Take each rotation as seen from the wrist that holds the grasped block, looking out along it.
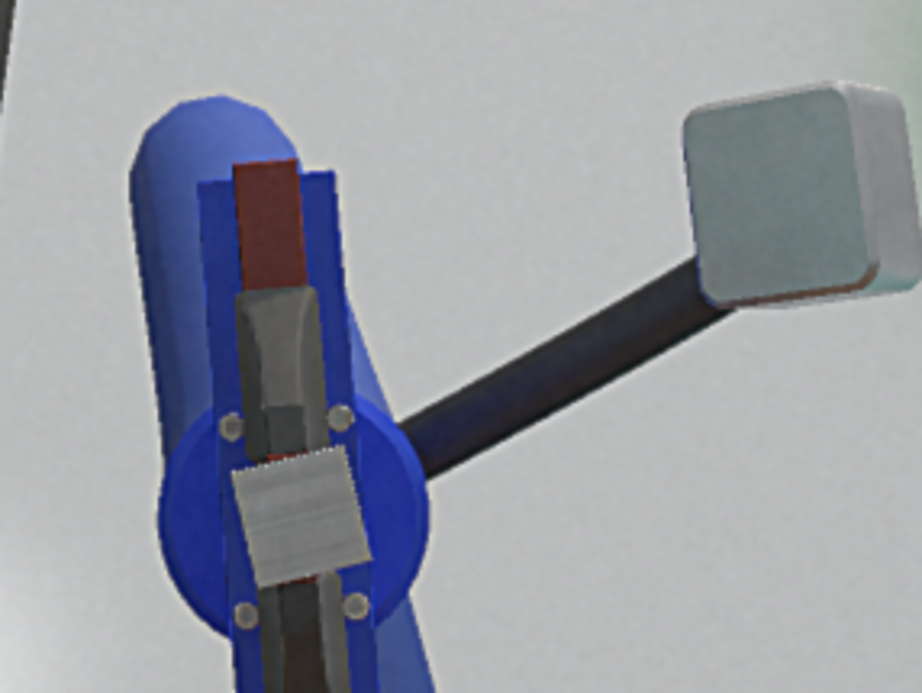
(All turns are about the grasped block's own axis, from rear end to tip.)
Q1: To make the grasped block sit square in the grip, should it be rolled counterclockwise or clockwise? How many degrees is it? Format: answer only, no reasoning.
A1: Counterclockwise, 9°
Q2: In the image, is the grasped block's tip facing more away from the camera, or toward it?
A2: Toward
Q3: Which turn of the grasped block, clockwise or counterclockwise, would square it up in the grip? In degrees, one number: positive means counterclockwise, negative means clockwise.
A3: +9
